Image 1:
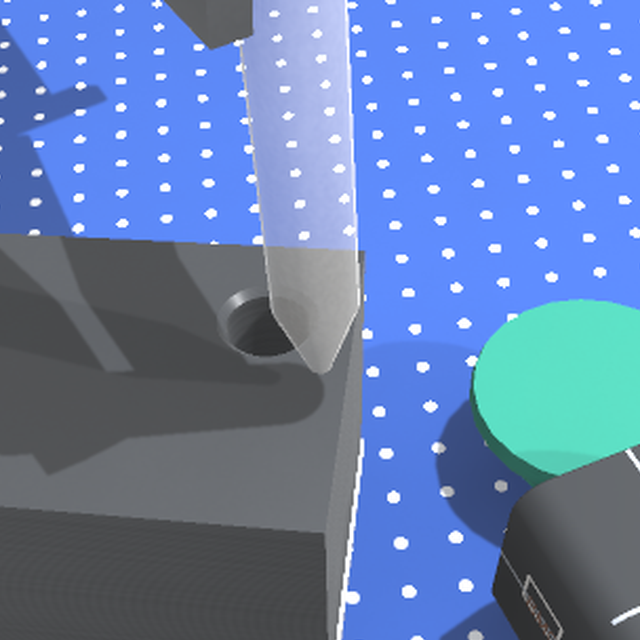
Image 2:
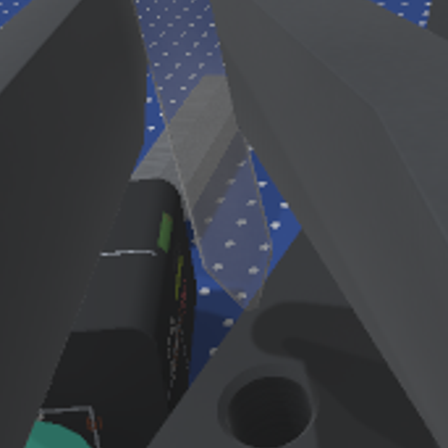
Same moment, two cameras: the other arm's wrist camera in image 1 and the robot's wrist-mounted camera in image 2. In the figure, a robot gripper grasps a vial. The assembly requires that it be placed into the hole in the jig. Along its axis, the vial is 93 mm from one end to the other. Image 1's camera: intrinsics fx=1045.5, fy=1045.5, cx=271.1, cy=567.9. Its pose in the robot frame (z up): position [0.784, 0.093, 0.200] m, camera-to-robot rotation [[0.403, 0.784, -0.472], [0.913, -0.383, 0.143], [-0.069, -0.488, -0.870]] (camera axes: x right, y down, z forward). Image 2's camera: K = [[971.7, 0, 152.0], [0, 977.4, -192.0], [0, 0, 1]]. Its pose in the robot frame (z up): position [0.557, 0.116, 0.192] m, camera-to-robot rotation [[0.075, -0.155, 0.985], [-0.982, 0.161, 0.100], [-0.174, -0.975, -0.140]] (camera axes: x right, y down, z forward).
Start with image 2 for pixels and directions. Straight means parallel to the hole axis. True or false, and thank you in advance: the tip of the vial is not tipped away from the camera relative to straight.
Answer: False
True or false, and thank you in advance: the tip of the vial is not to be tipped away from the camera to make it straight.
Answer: True
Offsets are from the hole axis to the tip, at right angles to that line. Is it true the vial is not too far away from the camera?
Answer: No
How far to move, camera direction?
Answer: 16 mm toward the camera.
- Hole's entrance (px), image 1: (267, 319)
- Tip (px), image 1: (320, 366)
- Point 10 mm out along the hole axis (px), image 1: (263, 264)
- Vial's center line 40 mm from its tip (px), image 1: (296, 67)
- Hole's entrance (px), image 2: (267, 404)
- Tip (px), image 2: (249, 303)
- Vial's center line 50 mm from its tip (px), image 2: (181, 36)
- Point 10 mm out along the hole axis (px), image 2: (253, 345)
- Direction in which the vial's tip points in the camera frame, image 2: [0.23, 0.92, 0.31]
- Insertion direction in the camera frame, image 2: [0.22, 0.95, 0.20]
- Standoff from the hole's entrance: 4 mm
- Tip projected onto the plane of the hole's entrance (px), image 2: (255, 325)
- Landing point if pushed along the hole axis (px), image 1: (321, 388)
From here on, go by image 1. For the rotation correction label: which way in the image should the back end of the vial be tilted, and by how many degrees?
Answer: Right, 2°
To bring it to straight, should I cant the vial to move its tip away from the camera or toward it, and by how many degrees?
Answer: Tip away from the camera, 6°
